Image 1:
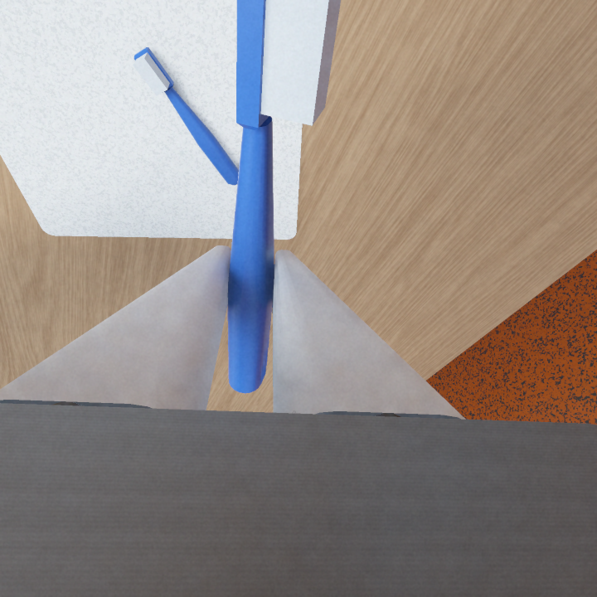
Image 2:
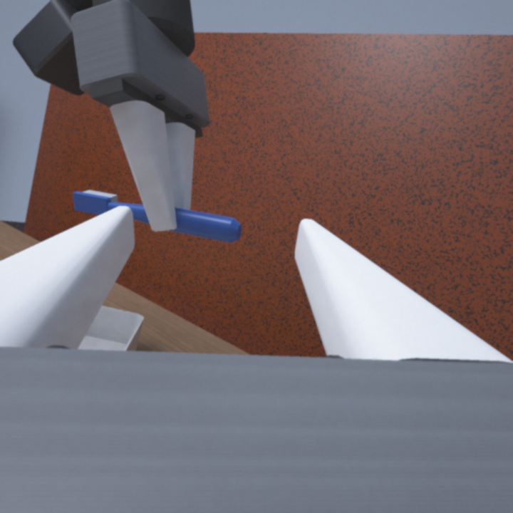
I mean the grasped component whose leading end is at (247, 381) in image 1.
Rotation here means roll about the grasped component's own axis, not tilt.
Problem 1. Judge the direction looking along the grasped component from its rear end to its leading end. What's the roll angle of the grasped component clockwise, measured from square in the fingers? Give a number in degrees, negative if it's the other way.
17.7

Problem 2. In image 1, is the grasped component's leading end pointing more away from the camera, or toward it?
Away

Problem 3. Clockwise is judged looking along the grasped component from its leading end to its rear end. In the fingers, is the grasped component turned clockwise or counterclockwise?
Counterclockwise
